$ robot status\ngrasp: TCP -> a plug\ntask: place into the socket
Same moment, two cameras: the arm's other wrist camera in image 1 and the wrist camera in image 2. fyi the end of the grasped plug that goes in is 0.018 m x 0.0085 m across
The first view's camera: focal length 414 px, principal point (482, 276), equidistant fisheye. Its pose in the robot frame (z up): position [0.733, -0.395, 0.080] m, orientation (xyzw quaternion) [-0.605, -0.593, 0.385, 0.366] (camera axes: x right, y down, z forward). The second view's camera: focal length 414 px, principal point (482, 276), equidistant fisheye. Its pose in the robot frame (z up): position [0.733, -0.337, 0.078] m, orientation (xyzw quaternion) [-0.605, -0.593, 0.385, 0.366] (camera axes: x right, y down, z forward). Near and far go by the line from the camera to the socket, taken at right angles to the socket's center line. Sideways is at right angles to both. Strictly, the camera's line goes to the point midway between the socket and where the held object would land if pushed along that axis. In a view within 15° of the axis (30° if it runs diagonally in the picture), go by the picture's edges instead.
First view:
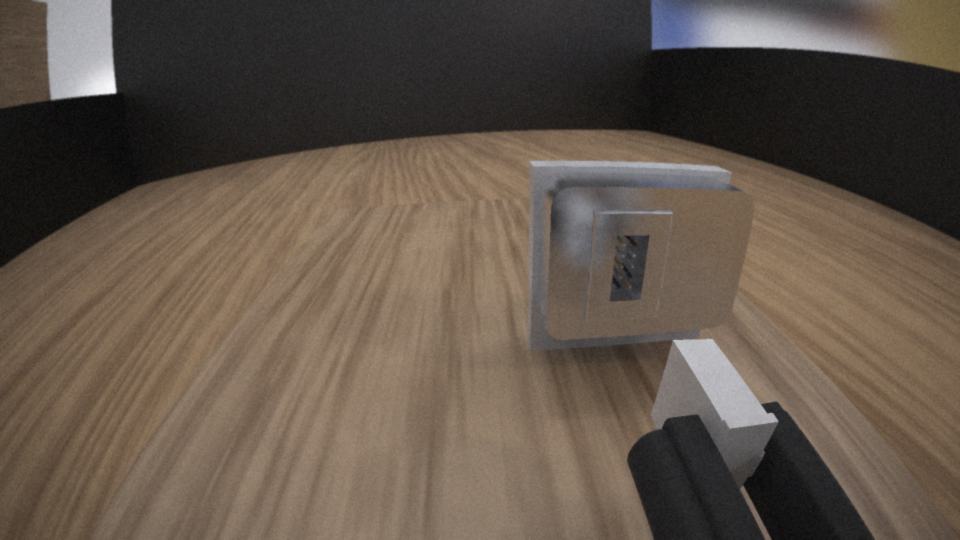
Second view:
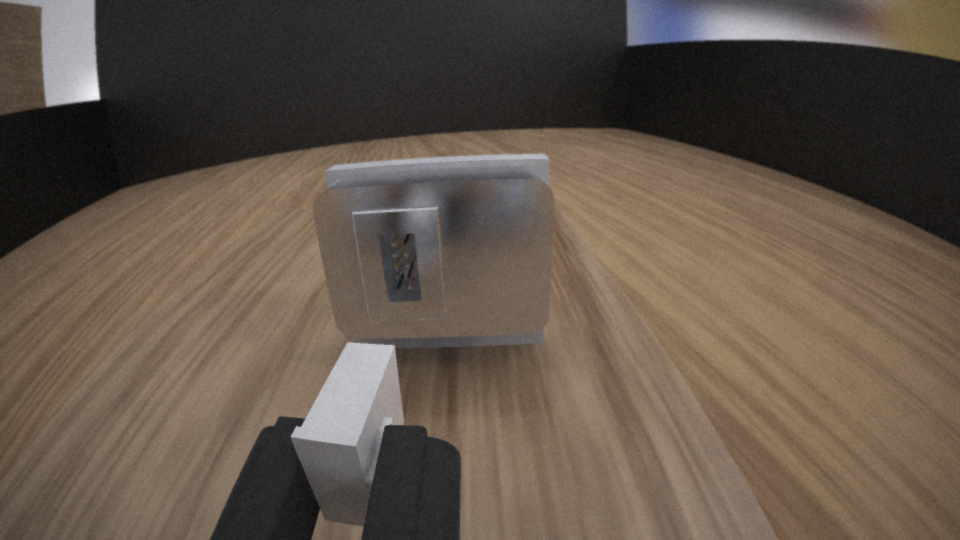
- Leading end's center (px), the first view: (680, 377)
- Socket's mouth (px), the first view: (629, 269)
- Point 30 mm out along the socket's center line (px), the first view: (678, 334)
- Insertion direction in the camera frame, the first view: [-0.02, -0.43, 0.90]
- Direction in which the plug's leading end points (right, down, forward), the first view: [0.04, -0.40, 0.92]
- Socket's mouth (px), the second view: (400, 269)
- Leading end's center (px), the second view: (377, 384)
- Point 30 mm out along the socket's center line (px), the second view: (376, 337)
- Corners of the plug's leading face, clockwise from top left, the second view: (348, 341), (395, 344), (404, 421), (362, 417)
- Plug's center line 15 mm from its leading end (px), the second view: (355, 442)
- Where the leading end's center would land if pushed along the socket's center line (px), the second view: (403, 293)
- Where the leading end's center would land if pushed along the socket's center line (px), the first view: (626, 293)

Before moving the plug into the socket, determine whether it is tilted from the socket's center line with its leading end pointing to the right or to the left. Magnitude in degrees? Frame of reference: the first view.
1° right

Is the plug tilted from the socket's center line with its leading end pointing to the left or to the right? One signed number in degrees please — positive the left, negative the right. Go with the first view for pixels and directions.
-1

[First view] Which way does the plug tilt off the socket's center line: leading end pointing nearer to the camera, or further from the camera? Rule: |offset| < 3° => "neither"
Further

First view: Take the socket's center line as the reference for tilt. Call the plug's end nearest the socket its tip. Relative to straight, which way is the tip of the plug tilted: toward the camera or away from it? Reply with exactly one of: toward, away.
away

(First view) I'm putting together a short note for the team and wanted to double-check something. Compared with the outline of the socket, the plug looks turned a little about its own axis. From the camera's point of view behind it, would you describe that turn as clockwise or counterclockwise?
Clockwise

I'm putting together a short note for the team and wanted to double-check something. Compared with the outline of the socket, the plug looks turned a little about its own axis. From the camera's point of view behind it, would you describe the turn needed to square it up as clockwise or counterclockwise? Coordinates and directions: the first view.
Counterclockwise

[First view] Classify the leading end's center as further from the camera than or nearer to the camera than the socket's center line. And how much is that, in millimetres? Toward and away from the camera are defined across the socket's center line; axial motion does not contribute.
5 mm further

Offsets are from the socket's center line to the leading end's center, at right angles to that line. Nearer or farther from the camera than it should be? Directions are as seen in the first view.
farther

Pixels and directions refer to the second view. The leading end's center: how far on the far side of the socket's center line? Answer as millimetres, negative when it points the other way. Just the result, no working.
6

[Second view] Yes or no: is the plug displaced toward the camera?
No
